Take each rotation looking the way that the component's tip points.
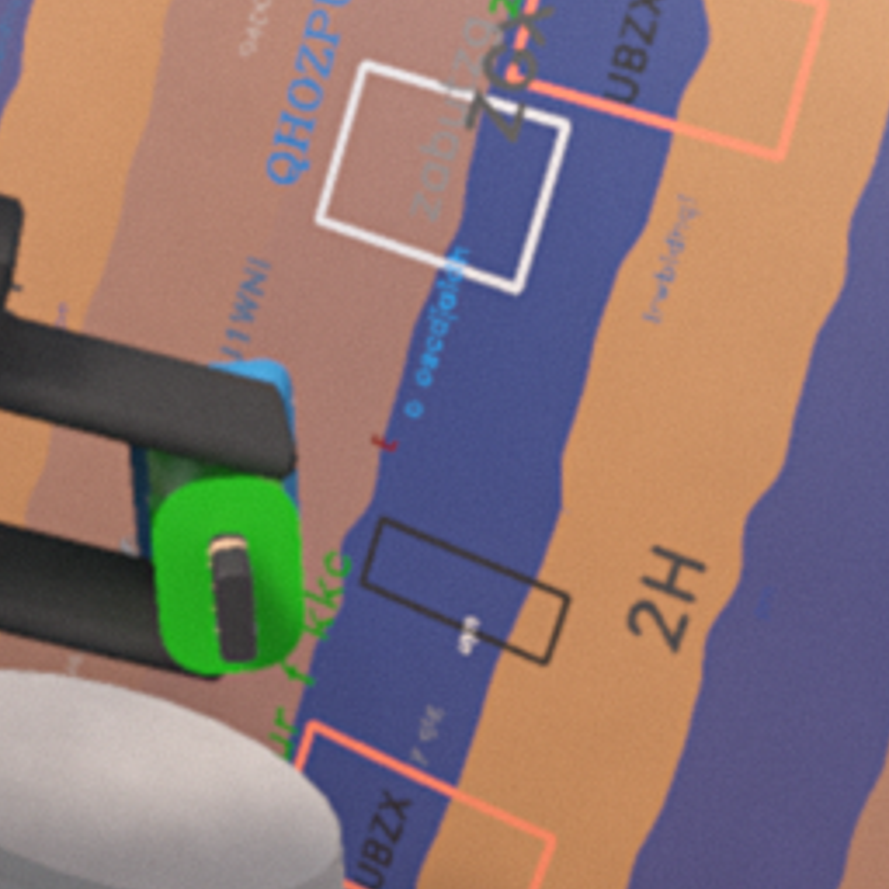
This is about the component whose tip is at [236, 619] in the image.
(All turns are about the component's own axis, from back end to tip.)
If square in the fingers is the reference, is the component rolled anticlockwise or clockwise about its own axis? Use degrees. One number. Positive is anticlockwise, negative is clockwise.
-20
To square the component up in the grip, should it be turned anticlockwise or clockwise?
Anticlockwise
